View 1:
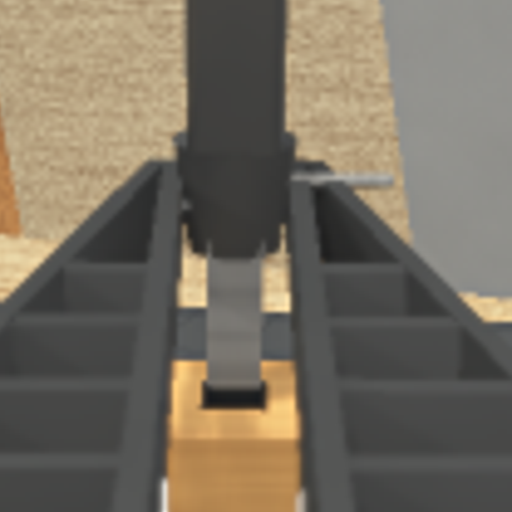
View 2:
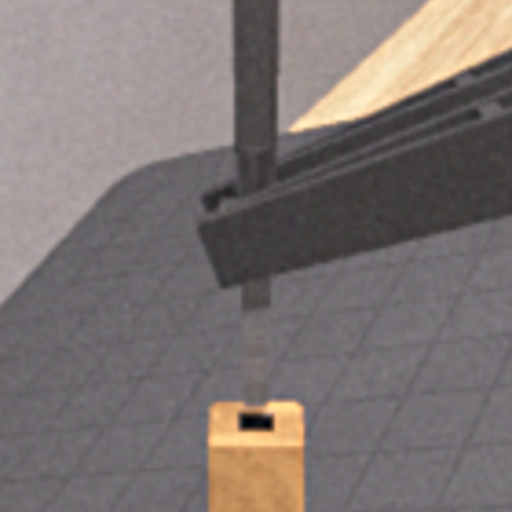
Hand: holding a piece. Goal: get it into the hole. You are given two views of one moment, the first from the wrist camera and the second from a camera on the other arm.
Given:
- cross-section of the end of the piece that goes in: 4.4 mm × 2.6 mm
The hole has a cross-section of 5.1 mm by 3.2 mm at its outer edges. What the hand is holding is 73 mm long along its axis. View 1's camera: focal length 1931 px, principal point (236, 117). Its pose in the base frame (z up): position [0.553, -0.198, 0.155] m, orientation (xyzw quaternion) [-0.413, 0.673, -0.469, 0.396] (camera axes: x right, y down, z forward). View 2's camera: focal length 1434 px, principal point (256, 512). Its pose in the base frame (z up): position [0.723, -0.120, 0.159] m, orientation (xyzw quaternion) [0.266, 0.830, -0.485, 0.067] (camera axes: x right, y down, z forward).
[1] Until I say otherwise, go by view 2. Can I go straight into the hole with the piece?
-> Yes. It's lined up and straight, so slide it straight in.
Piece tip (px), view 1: (234, 376)
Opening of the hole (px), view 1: (234, 395)
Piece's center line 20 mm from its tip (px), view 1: (235, 189)
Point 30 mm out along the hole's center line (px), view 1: (235, 107)
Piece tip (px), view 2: (255, 400)
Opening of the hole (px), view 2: (255, 421)
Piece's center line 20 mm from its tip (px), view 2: (255, 195)
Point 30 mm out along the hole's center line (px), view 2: (255, 108)
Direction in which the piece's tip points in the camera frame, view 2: [0.00, 0.91, 0.42]
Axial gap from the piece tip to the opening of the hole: 0.21 cm
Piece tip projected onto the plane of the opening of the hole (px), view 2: (255, 421)
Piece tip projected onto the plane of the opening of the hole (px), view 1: (234, 395)
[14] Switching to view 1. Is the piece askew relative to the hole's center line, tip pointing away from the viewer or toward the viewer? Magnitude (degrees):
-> 0°
